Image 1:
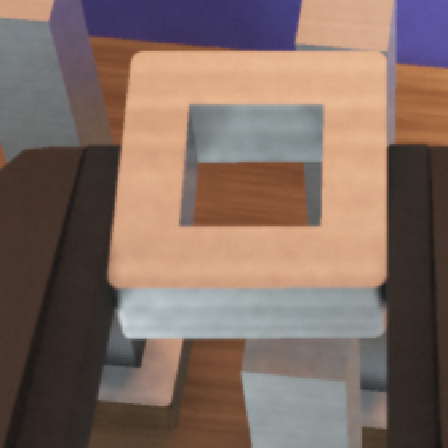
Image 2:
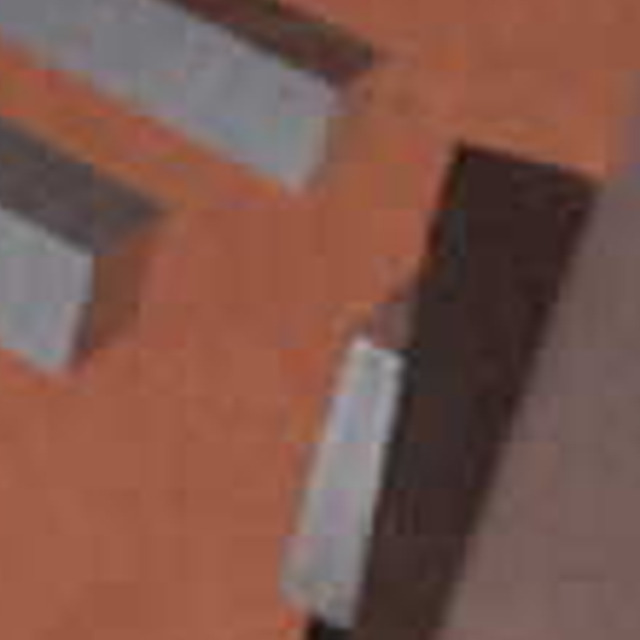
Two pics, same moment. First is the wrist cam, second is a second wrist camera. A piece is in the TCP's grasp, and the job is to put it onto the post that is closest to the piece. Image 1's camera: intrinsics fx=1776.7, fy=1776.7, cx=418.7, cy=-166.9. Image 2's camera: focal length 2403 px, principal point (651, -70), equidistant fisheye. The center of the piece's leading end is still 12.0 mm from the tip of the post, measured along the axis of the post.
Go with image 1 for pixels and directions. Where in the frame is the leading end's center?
(259, 220)
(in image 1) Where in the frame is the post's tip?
(300, 327)
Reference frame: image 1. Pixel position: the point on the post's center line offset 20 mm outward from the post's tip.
(286, 156)
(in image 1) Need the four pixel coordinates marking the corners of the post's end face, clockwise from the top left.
(256, 274), (357, 284), (345, 382), (240, 371)
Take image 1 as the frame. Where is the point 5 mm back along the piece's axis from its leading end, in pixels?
(254, 174)
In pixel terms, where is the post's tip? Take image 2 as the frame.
(115, 293)
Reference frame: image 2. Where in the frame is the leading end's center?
(382, 387)
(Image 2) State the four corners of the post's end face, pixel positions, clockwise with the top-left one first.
(94, 259), (168, 207), (134, 324), (61, 380)
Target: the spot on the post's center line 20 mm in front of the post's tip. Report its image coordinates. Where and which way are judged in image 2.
(541, 519)
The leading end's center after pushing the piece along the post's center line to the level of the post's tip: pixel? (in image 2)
(131, 253)
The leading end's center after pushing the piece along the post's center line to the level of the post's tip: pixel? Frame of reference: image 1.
(270, 316)
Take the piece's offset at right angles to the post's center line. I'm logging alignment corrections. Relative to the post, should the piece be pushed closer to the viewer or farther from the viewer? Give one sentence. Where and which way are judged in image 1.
It should be pushed closer to the viewer.
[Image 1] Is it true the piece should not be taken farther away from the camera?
Yes
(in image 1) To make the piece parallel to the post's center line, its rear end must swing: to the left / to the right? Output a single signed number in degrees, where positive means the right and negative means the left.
0
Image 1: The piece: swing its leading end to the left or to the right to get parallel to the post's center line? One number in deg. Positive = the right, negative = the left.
0
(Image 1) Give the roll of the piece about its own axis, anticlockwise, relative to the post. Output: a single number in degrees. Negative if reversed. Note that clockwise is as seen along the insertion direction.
+6
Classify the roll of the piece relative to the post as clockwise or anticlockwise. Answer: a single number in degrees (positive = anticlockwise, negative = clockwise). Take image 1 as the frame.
+6
